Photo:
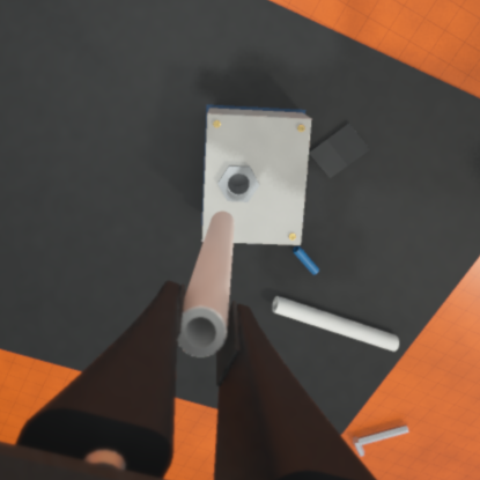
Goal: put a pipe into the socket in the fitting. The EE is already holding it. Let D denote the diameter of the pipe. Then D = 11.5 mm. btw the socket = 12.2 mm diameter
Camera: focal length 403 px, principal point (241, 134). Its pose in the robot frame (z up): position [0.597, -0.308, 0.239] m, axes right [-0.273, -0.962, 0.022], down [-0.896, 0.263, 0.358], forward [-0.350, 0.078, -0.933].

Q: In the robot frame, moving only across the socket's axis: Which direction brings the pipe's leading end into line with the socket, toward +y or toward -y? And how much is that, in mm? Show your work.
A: Move to the right ≈ 8.8 mm, along [-0.26, -0.96, -0.01]
Move away from the viewer ≈ -8.1 mm, along [-0.95, 0.26, 0.19]
y: 8.8 × -0.96 + -8.1 × 0.26 = -10.6 mm
So: -y, 10.6 mm

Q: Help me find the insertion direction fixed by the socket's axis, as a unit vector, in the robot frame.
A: [-0.18, 0.06, -0.98]

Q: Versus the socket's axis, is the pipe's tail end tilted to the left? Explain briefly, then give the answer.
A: Tip at (222, 223)
50 mm back along its center line: (215, 256)
If it were straight, that would be at (220, 277)
The difference has a component of 4.2 px to the left
At about 2.83 px/mm, that's 4.2 / 2.83 = 1.5 mm
Its tail end leans asin(1.5 / 50) = 2° that way, so its tip points to the right
So: Yes

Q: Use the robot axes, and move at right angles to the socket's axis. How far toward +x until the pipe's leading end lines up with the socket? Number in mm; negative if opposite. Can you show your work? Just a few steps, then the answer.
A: Move to the right ≈ 8.8 mm, along [-0.26, -0.96, -0.01]
Move away from the viewer ≈ -8.1 mm, along [-0.95, 0.26, 0.19]
x: 8.8 × -0.26 + -8.1 × -0.95 = 5.4 mm
So: +5.4

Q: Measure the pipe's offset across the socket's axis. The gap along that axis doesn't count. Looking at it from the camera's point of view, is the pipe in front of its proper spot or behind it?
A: behind

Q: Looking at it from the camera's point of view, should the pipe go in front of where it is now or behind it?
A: front

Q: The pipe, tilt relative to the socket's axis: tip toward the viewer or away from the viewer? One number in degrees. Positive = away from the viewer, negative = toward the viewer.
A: +9

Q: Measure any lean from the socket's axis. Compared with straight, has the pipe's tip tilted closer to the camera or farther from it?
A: Farther from the camera.

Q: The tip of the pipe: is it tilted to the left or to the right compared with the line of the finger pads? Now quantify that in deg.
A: Right, 10 degrees

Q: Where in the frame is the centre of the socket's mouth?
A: (238, 184)

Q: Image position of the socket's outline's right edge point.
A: (249, 184)

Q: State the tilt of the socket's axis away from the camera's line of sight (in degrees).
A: 17 degrees

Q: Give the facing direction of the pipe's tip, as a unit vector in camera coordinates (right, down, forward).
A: [0.00, -0.01, 1.00]

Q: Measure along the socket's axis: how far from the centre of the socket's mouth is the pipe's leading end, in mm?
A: 35.4 mm

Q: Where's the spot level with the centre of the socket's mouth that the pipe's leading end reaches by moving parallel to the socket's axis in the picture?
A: (223, 198)

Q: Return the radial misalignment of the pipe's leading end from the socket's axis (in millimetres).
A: 12.0 mm
